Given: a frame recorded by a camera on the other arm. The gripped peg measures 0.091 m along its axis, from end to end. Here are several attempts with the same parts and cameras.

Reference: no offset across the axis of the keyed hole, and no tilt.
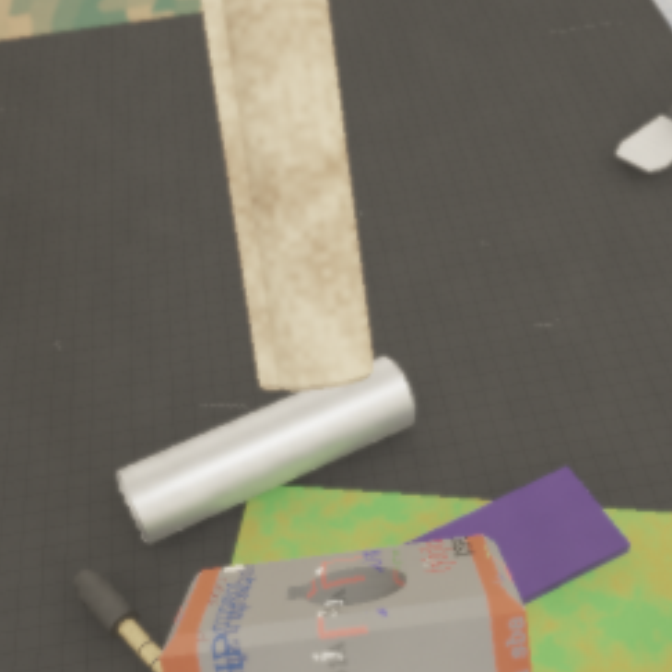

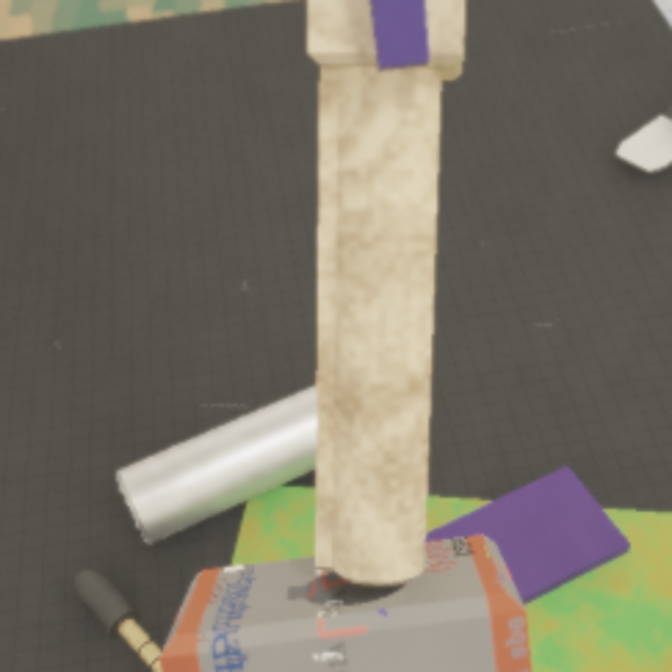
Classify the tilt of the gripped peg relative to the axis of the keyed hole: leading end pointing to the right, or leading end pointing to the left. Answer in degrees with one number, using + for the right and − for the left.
-8
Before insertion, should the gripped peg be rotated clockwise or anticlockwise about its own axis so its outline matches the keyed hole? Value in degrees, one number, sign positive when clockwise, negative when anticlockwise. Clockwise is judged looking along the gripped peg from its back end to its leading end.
-5
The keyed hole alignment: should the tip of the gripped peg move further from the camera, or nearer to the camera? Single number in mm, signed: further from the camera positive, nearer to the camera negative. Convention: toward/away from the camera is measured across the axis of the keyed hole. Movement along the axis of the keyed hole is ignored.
-1.7
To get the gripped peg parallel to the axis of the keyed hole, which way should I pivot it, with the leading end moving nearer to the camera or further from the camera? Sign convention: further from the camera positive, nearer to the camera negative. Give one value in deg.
-1

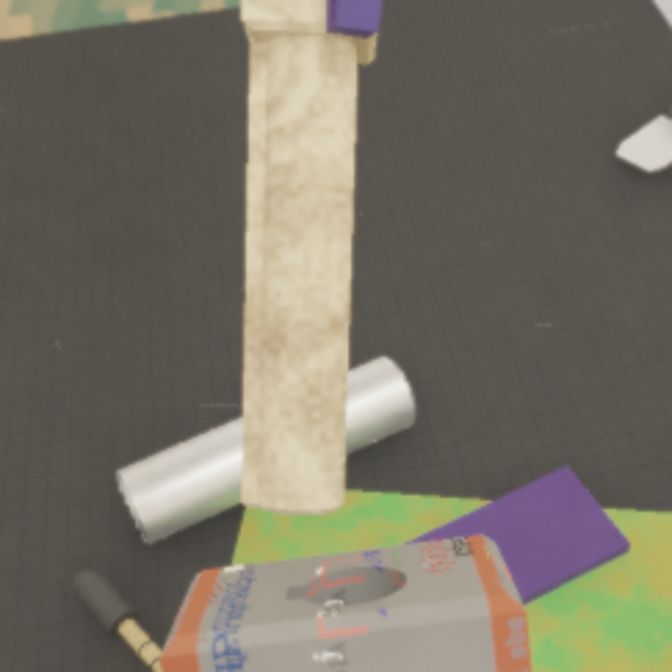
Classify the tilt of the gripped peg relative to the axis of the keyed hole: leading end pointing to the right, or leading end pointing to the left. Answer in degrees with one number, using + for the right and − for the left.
-10
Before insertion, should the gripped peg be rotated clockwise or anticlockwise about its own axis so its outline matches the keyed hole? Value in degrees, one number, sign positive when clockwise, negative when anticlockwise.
1
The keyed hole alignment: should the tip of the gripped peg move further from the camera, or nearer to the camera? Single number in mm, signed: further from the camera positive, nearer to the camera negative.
-12.5
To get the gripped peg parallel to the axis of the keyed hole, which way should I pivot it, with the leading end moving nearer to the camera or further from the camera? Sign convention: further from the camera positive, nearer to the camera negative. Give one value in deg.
5

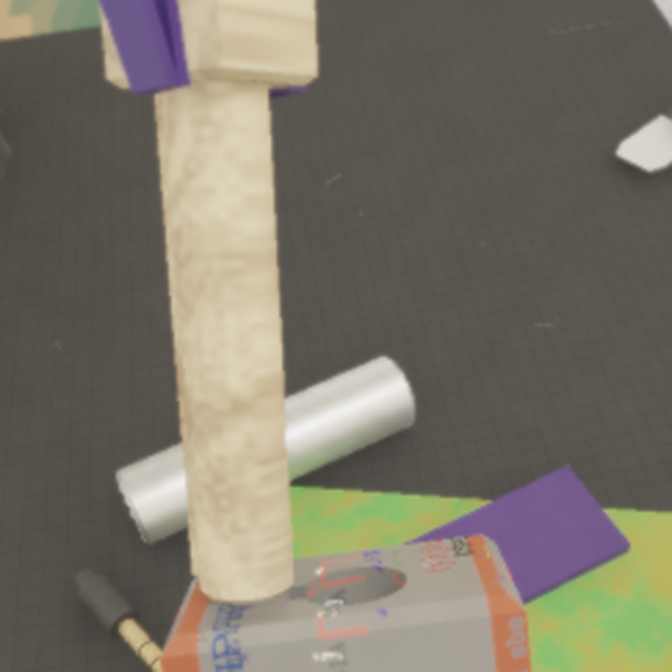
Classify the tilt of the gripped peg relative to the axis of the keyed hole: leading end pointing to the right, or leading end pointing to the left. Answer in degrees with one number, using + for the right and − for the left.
-5
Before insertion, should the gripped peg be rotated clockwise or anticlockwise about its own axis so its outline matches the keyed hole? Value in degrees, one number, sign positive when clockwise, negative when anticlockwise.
-34
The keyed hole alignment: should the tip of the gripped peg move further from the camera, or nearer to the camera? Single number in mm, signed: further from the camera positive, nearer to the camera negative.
-2.3
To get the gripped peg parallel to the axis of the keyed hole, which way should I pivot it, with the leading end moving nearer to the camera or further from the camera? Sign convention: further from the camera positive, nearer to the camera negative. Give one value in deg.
-3
